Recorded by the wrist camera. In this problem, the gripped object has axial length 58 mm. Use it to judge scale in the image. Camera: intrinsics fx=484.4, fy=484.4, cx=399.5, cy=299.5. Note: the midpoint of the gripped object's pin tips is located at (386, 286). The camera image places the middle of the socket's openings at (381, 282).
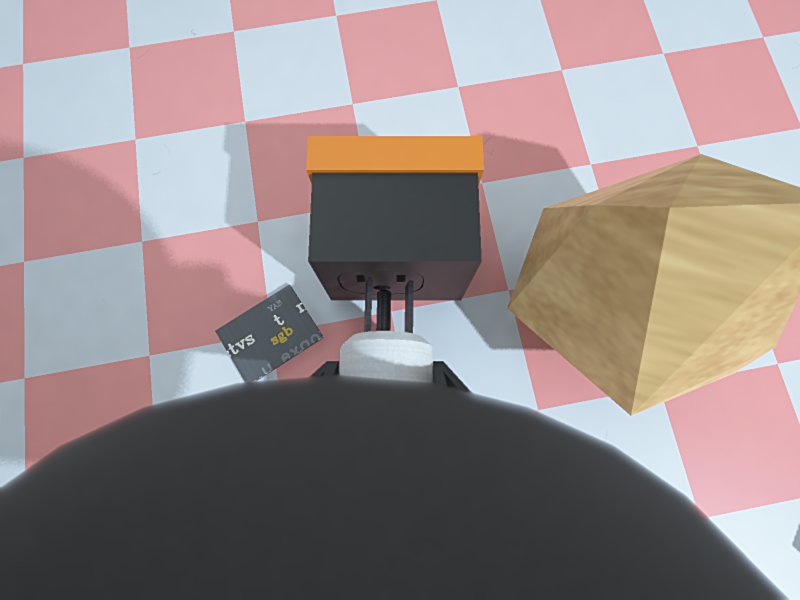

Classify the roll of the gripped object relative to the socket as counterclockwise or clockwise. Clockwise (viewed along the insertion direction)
Clockwise

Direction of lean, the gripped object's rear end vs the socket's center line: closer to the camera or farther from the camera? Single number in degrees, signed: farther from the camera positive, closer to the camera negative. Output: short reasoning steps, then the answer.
If it were straight, the gripped object would be seen about 75° from end-on
It's seen about 73° from end-on
Its rear end leans 75 - 73 = 2° closer to the camera, so its tip points farther from the camera
Answer: -2

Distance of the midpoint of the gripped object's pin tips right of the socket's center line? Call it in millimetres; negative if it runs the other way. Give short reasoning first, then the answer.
Tip at (386, 286), socket at (381, 282)
Gap along the axis ≈ 1.2 mm
Pushed straight in, it lands at (386, 282)
Its miss has a component of 5.6 px right
Scale that way ≈ 3.09 px/mm
Offset = 5.6 / 3.09 = 1.8 mm
Answer: 1.8
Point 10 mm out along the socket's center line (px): (380, 313)
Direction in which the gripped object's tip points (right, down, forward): [0.01, -0.97, 0.26]
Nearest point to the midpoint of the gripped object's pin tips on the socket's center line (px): (381, 286)
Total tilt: 2°
